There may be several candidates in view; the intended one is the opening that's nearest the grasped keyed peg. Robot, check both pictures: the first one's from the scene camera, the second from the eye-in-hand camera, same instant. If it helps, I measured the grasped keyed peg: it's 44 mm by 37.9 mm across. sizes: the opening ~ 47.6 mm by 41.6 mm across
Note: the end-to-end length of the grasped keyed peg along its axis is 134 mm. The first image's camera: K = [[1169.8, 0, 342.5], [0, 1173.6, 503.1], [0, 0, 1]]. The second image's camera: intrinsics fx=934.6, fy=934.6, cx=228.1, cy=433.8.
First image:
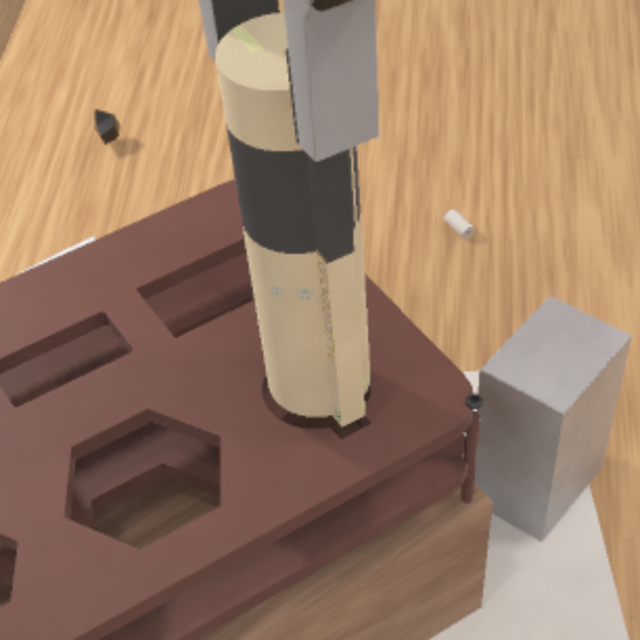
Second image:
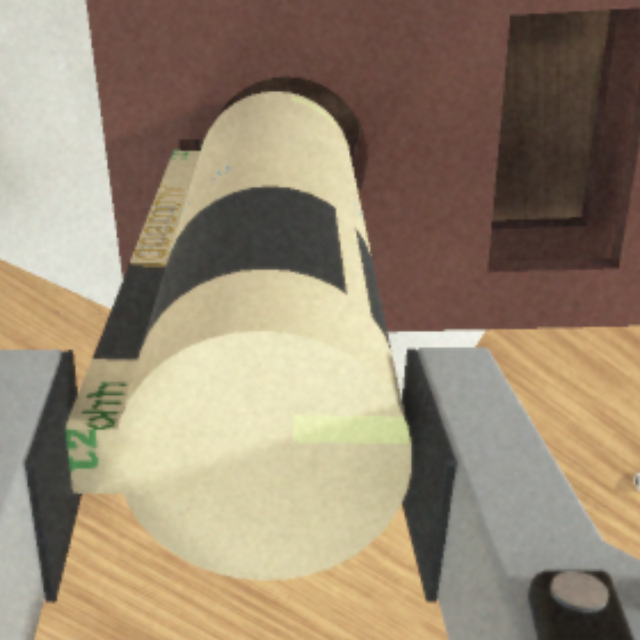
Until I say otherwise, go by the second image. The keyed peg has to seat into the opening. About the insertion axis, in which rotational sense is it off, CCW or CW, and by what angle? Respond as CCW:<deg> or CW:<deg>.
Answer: CW:3

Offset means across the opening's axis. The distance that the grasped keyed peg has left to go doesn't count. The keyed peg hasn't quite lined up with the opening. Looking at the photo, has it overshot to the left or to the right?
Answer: It has overshot to the left.

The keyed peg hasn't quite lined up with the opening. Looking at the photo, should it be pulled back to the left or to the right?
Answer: It should be pulled back to the right.

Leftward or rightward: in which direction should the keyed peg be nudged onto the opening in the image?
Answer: Rightward
